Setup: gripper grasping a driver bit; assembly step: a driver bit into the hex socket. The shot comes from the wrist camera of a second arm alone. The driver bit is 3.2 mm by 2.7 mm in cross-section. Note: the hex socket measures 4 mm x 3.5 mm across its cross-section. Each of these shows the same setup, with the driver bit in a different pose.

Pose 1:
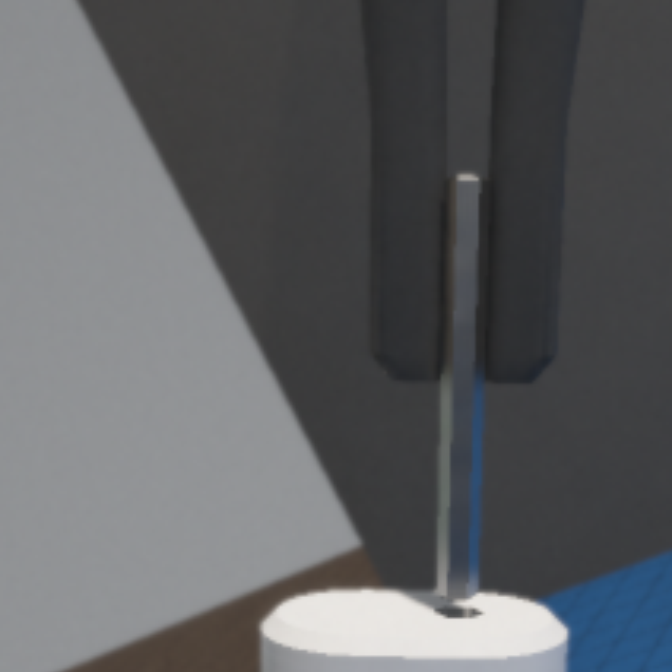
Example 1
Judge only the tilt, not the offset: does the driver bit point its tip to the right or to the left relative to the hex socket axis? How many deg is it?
0°
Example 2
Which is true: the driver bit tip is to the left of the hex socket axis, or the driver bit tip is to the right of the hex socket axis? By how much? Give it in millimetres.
Left, 0.2 mm
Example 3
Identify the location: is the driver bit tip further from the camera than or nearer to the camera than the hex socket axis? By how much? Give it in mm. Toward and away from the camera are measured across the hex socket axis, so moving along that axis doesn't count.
0.0 mm
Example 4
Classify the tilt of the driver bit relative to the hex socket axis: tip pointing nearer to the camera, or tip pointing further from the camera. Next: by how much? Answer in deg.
0°

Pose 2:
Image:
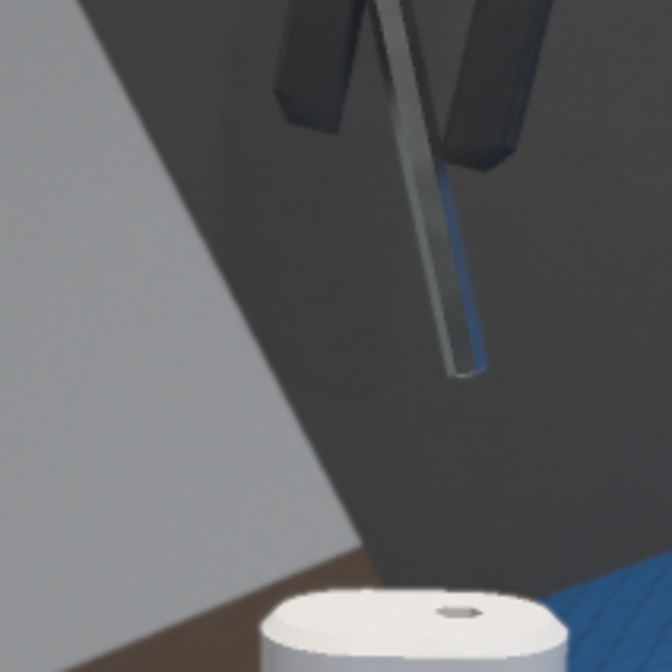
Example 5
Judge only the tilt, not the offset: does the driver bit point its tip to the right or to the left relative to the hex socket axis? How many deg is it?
Right, 14°
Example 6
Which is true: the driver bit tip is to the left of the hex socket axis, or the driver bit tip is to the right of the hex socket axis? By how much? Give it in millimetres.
Right, 0.2 mm
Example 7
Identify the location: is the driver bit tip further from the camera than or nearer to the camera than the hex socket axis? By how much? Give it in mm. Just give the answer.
Further, 4.8 mm
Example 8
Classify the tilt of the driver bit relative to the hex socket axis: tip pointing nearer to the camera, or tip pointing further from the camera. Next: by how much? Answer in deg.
0°

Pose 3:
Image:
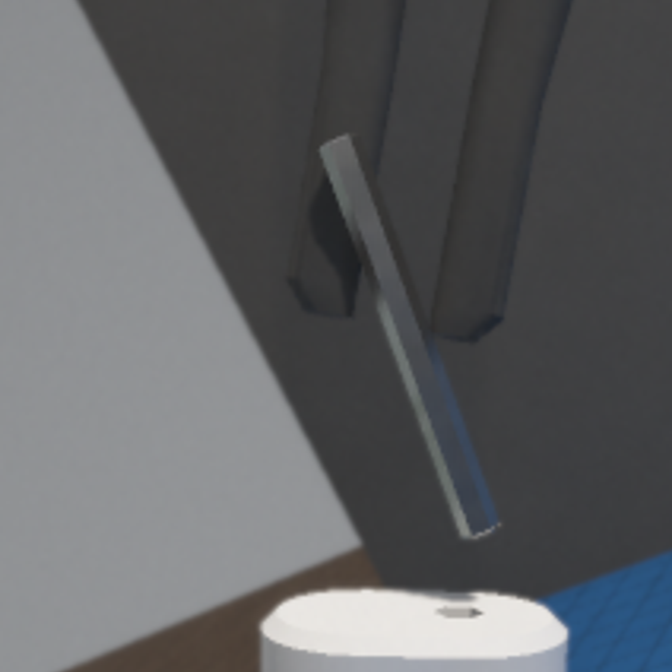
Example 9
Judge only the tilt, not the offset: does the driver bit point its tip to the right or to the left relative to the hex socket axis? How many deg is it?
Right, 22°
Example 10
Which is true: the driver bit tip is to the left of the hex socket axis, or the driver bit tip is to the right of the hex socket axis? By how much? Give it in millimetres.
Right, 1.6 mm
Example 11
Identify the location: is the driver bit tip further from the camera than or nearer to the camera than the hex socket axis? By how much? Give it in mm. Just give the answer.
Further, 2.4 mm
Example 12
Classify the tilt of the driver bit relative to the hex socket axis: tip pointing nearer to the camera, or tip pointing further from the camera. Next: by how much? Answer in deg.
0°

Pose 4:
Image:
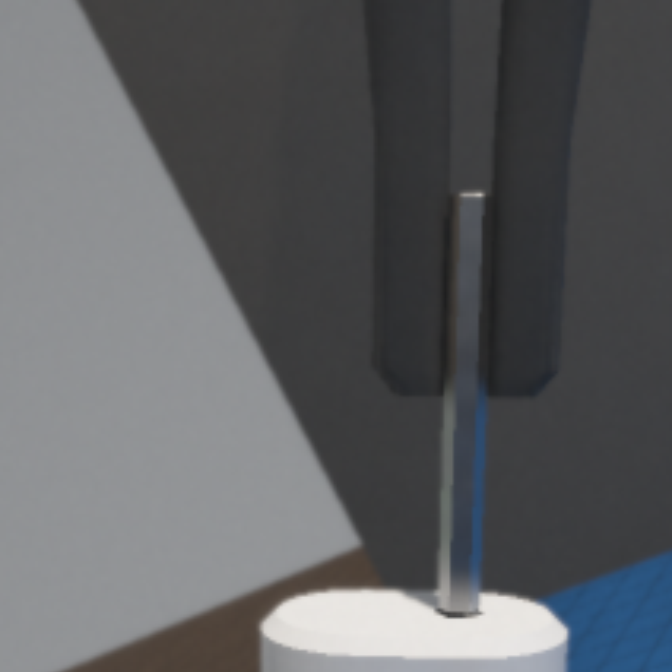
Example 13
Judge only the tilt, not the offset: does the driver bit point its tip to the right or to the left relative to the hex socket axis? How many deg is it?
0°
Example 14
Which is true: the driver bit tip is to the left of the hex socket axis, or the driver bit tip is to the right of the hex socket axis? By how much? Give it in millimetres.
0.0 mm
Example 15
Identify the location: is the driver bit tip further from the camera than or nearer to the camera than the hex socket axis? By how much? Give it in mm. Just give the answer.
0.0 mm
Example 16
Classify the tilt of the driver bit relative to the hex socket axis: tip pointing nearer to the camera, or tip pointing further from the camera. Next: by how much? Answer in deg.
0°
